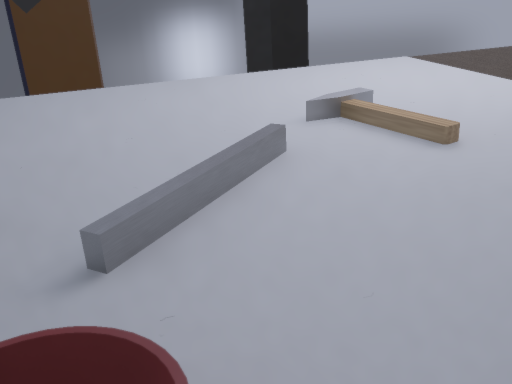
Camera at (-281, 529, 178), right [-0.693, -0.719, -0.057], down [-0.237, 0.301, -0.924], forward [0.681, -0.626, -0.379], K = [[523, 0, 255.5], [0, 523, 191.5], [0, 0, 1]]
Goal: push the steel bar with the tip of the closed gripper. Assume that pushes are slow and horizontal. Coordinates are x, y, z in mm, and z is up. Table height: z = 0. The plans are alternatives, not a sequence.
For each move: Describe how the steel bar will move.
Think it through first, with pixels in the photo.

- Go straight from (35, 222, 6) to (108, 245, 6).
Center of mass: (208, 180)
Path: (268, 182) to (198, 172)
Looking along the push, its line passes 34 mm right of the center of mass.
Pushing on the right turns it counterclockwise.
Answer: It slides, and turns counterclockwise by about 30° (seen from above).

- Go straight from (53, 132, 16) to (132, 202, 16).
Center of mass: (208, 180)
Path: (317, 143) to (215, 147)
Looking along the push, its line passes 94 mm right of the center of mass.
Pushing on the right turns it counterclockwise.
Answer: It slides, and turns counterclockwise by about 25° (seen from above).

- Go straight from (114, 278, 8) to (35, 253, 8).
Center of mass: (208, 180)
Path: (166, 179) to (242, 190)
Looking along the push, its line passes 5 mm left of the center of mass.
Pushing on the left turns it clockwise.
Answer: It slides, and turns clockwise by about 10° (seen from above).

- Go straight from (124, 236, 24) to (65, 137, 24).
Center of mass: (208, 180)
Path: (194, 149) to (304, 136)
Looking along the push, its line passes 68 mm left of the center of mass.
Pushing on the left turns it clockwise.
Answer: It slides, and turns clockwise by about 15° (seen from above).

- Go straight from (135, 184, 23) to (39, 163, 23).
Center of mass: (208, 180)
Path: (226, 136) to (307, 148)
Looking along the push, its line passes 96 mm left of the center of mass.
Pushing on the left turns it clockwise.
Answer: It slides, and turns clockwise by about 25° (seen from above).
